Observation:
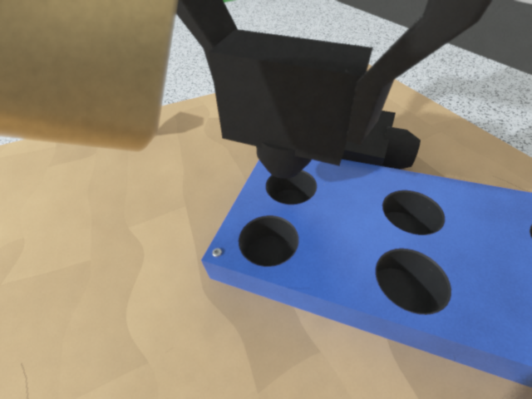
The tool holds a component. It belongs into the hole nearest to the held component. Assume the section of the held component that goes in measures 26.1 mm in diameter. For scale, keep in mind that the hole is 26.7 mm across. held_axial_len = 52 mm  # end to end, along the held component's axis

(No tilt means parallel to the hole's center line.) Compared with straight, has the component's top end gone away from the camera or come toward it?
Toward
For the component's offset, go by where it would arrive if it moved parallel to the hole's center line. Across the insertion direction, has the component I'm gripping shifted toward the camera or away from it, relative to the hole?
It has shifted toward the camera.
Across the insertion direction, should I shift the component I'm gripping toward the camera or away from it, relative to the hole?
I should shift it away from the camera.
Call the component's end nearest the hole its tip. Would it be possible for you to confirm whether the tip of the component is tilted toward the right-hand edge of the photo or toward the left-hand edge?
It is tilted toward the left-hand edge.
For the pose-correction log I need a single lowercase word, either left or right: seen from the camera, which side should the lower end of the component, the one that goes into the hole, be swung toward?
right
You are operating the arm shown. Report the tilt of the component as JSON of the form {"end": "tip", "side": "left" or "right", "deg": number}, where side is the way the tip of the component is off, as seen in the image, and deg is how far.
{"end": "tip", "side": "left", "deg": 3.5}
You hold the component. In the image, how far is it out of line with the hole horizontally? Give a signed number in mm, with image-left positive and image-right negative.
+4 mm
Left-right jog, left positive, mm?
-4 mm
